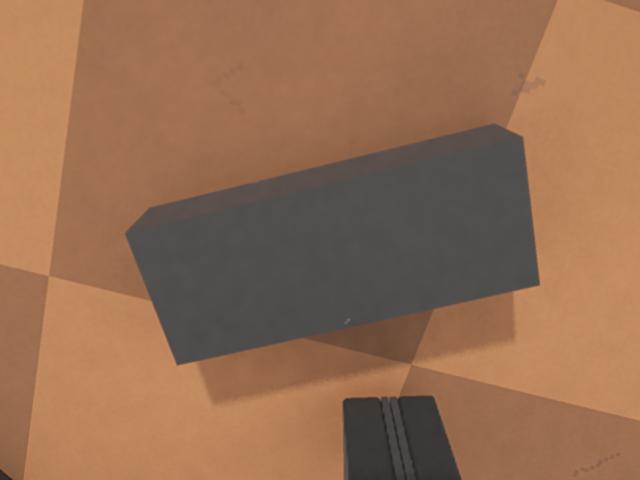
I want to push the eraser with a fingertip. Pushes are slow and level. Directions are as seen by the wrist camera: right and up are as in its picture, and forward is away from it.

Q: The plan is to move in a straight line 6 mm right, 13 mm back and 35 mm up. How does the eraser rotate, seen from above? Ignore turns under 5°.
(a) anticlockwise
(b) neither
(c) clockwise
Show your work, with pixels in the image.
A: The push goes from (387, 445) to (441, 226).
In the image, it goes mostly up.
The center of mass is at (335, 244).
The push's line passes right of the center of mass.
Pushing up, right of the center of mass, turns it counterclockwise.
Answer: a

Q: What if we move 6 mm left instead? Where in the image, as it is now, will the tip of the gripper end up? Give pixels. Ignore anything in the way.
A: (348, 445)

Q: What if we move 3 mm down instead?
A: (388, 465)
